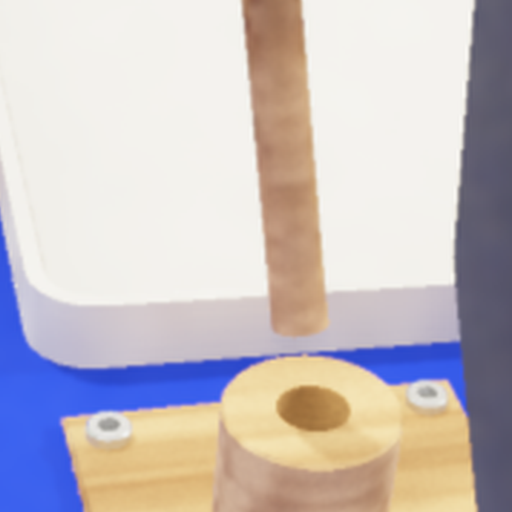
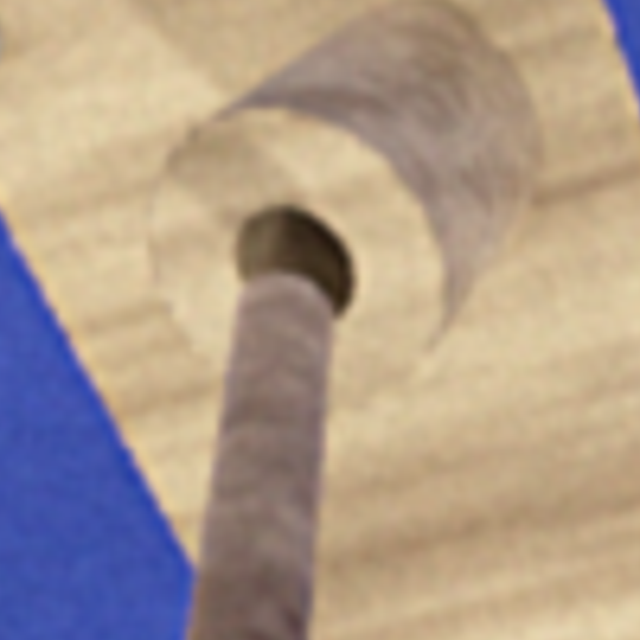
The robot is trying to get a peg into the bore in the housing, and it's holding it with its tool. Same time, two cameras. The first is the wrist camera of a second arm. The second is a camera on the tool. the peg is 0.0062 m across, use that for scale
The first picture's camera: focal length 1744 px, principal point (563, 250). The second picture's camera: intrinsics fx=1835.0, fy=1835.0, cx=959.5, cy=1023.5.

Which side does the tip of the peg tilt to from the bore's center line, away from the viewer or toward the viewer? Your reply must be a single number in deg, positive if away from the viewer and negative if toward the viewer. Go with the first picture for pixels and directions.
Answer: -12

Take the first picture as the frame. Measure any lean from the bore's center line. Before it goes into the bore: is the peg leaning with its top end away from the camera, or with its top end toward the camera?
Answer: away

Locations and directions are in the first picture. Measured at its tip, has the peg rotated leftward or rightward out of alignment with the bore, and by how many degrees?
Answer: Rightward, 11°

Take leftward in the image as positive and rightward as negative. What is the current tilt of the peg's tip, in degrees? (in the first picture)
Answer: -11°

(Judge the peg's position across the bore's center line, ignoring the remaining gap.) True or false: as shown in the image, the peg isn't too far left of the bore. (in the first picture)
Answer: False
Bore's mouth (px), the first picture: (313, 408)
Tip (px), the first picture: (300, 325)
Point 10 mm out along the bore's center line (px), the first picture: (322, 335)
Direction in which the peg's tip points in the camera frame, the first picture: [0.03, 0.93, 0.35]
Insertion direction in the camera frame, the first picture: [-0.17, 0.84, 0.52]
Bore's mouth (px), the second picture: (295, 268)
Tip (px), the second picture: (285, 318)
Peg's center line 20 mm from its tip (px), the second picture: (265, 498)
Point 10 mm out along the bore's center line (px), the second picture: (252, 313)
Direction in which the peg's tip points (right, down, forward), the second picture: [-0.17, -0.76, 0.62]
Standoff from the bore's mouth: 11.1 mm
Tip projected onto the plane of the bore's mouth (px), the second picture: (331, 268)
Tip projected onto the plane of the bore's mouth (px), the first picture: (290, 406)
